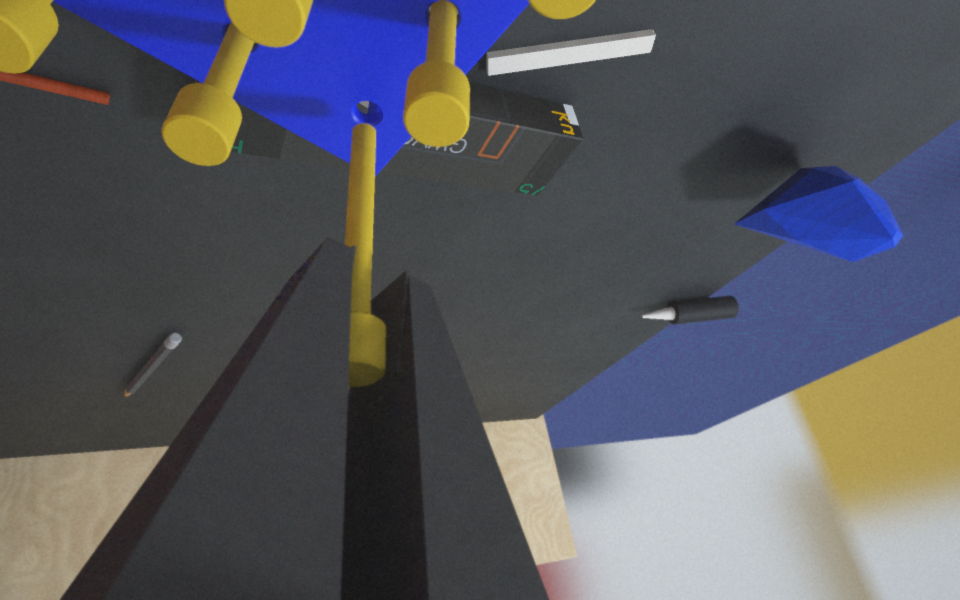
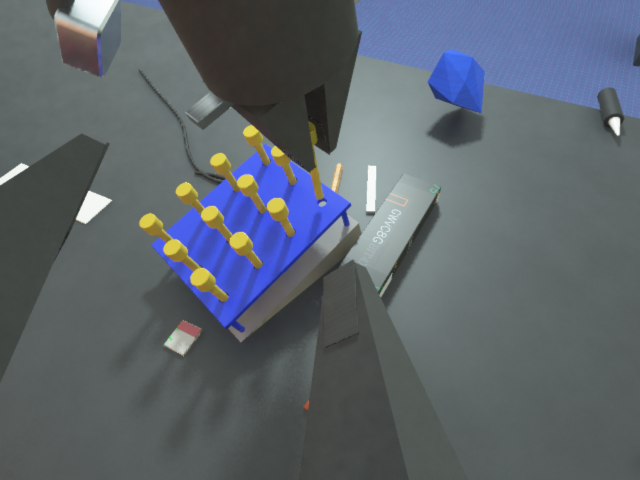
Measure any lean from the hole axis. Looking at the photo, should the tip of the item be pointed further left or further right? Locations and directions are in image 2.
It should be pointed further right.
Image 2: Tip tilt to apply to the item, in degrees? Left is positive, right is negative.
-5°
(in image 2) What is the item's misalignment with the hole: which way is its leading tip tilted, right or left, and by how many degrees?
Left, 5 degrees
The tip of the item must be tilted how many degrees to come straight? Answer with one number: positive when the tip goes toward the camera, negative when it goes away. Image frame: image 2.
-2°
